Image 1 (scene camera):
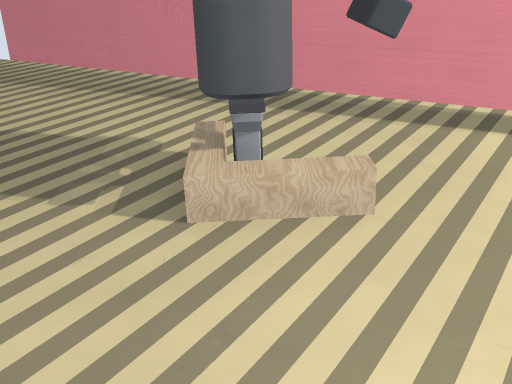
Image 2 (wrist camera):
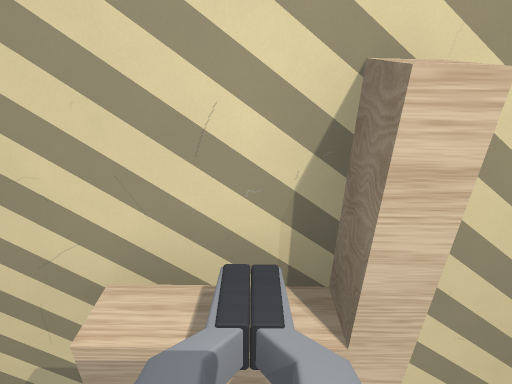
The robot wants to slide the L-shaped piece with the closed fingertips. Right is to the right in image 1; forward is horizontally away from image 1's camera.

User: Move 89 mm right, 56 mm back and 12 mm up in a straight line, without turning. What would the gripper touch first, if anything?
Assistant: The L-shaped piece
